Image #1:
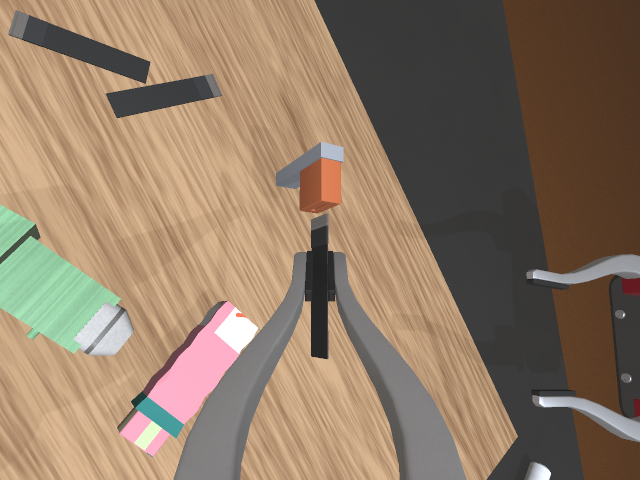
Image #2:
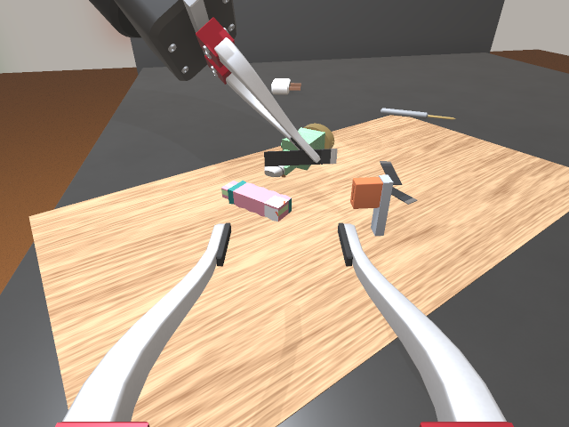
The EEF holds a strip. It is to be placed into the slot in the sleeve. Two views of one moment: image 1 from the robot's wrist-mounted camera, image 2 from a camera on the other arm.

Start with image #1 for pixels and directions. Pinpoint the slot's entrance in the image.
(319, 207)
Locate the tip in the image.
(319, 216)
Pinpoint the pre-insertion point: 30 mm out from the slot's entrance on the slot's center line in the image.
(319, 283)
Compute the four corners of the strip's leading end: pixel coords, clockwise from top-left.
(311, 219), (326, 213), (328, 213), (313, 219)
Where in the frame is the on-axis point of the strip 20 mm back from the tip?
(319, 276)
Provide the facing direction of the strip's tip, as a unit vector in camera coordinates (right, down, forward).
[0.00, -0.98, 0.18]
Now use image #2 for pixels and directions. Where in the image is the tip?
(336, 156)
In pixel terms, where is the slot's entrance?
(353, 193)
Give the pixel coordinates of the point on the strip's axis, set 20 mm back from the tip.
(305, 157)
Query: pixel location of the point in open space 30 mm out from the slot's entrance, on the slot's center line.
(306, 195)
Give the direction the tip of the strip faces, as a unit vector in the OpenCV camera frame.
[1.00, -0.05, 0.06]
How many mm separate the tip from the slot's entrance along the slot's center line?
9 mm
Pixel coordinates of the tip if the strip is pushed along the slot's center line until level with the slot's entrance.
(351, 155)
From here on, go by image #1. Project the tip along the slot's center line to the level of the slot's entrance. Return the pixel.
(319, 189)
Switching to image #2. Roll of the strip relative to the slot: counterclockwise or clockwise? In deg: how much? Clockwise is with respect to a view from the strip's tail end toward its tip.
0 degrees
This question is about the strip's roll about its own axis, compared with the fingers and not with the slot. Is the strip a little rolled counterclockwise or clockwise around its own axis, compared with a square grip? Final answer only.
Clockwise
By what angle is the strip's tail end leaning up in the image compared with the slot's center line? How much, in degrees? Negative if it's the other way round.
0
